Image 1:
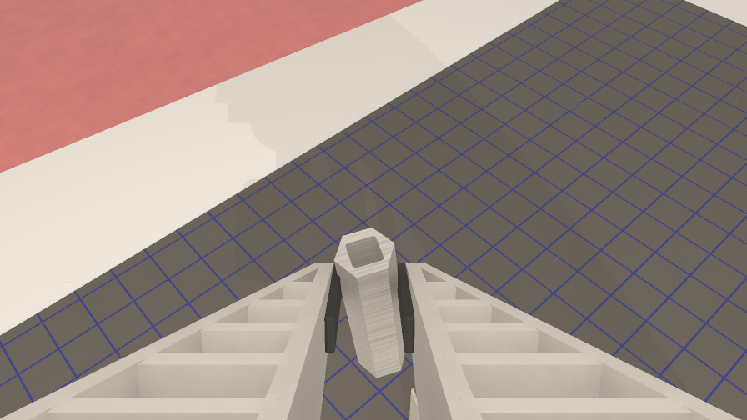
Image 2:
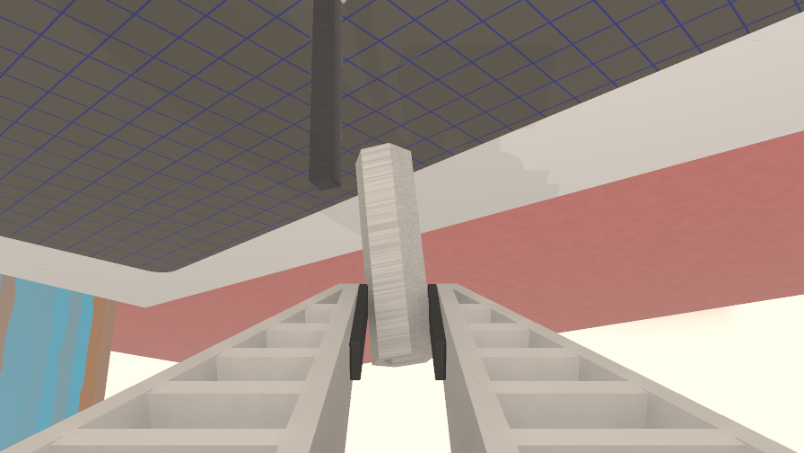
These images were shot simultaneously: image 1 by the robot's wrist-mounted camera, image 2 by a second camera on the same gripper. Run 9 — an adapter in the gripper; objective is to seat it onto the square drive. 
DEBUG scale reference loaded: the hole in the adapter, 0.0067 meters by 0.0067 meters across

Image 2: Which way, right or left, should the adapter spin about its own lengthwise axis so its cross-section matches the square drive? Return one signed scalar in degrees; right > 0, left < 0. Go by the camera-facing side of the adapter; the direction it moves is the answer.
-4

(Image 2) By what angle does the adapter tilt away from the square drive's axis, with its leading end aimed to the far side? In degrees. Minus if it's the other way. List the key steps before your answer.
If it were straight, the adapter would be seen about 62° from end-on
It's seen about 62° from end-on
Its tail end leans 62 - 62 = 0°
Answer: 0

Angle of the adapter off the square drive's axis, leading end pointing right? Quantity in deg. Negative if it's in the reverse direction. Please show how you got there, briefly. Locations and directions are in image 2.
Leading end at (382, 156)
30 mm back along its center line: (395, 283)
If it were straight, that would be at (385, 283)
The difference has a component of 10.2 px right
At about 4.76 px/mm, that's 10.2 / 4.76 = 2.1 mm
Its tail end leans asin(2.1 / 30) = 4° that way, so its leading end points left
Answer: -4

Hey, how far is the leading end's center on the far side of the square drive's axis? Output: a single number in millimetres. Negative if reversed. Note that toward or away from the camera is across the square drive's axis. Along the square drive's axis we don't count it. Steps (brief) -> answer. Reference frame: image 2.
Image 2: leading end at (382, 156), square drive at (324, 185)
Image 1: leading end at (382, 355), square drive at (433, 306)
Let g be the gap along the axis, d the offset away from image 2's camera, and s the offset to the right in image 2
s ≈ 13.6 mm
In image 2 it looks -6.7 mm out along the axis: 0.9 g + 0.43 d - 0.02 s = -6.7
In image 1 it looks -14.3 mm out along the axis: 0.53 g + 0.84 d - 0.07 s = -14.3
Solving: g = 0.6 mm, d = -16.3 mm
Answer: -16.3
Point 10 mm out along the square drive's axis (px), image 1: (435, 286)
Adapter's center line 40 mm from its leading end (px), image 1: (367, 269)
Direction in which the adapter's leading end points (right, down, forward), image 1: [0.10, 0.64, 0.76]
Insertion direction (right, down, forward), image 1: [0.03, 0.65, 0.76]
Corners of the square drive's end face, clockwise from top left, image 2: (310, 182), (330, 178), (339, 187), (320, 191)
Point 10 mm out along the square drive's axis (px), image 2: (324, 222)
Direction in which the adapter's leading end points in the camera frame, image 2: [-0.10, -0.92, 0.37]
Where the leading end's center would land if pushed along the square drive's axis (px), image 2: (382, 154)
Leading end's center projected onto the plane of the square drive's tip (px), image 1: (382, 356)

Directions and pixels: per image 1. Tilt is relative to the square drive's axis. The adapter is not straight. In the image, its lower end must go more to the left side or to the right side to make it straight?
left

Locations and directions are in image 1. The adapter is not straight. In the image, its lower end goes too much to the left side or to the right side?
right
